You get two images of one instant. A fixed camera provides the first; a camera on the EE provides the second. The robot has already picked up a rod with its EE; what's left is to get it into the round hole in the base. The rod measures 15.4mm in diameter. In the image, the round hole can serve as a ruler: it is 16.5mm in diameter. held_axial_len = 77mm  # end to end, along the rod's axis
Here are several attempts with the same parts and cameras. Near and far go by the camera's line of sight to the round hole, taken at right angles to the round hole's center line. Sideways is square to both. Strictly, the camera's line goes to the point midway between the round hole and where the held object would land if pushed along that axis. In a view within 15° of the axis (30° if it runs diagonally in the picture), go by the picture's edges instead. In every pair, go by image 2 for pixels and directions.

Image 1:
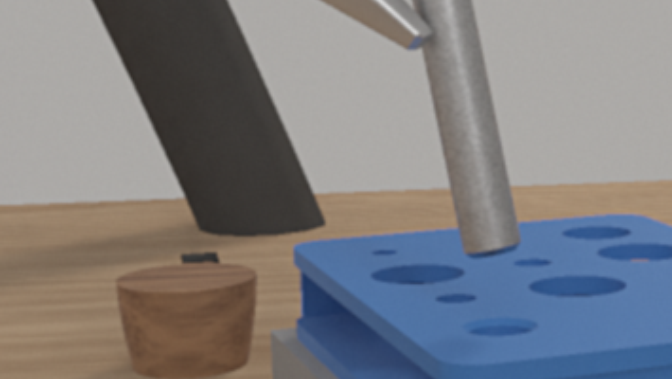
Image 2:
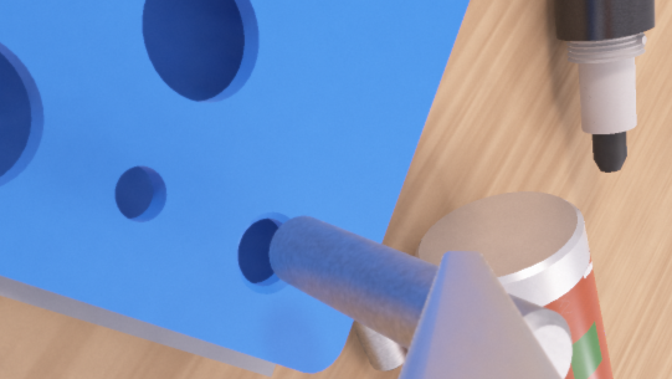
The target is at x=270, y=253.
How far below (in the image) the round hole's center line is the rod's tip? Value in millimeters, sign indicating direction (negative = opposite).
-2
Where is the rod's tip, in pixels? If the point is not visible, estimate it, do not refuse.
x=297, y=249
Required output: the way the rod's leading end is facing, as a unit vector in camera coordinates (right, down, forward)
[-0.58, -0.28, 0.76]

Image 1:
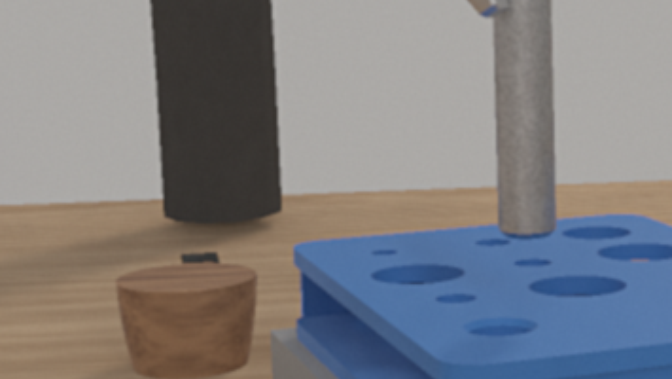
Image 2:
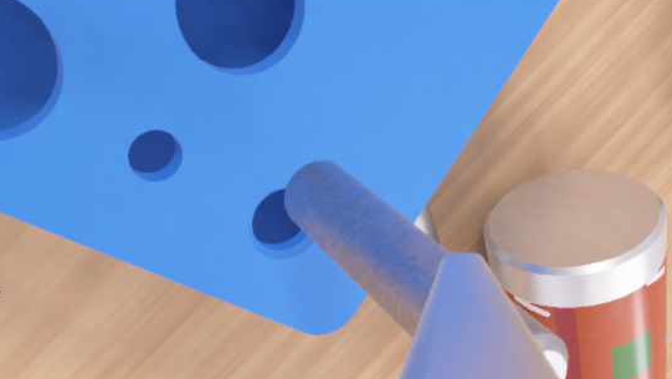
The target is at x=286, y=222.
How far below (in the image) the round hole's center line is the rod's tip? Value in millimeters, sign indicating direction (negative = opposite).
-9
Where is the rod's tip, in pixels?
x=314, y=191
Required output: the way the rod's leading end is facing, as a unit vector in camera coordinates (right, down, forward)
[-0.51, -0.48, 0.71]

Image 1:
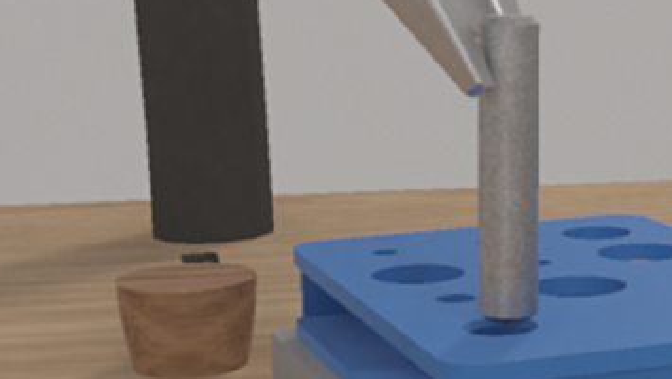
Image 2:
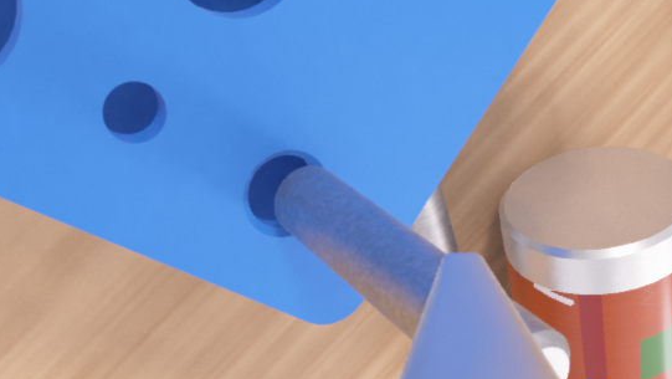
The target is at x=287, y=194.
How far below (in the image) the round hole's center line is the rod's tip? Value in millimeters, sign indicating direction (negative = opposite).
-2
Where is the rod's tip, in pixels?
x=303, y=197
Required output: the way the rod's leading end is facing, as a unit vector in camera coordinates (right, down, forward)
[-0.55, -0.46, 0.70]

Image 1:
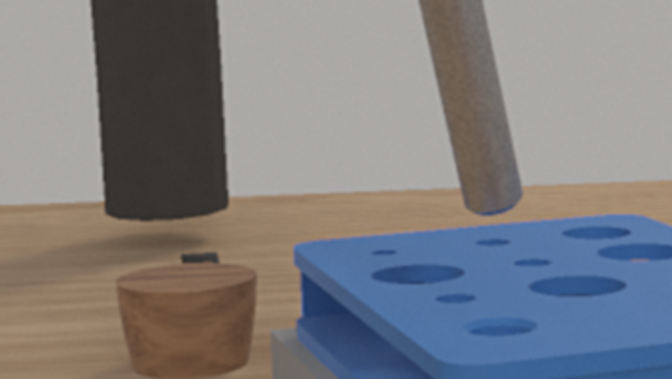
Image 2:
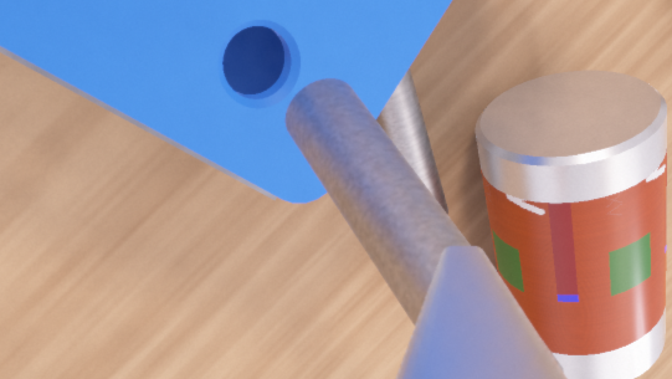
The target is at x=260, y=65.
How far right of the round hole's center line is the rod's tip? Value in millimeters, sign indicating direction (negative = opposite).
0
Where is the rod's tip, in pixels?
x=317, y=106
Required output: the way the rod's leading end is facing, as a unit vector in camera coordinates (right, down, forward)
[-0.47, -0.72, 0.51]
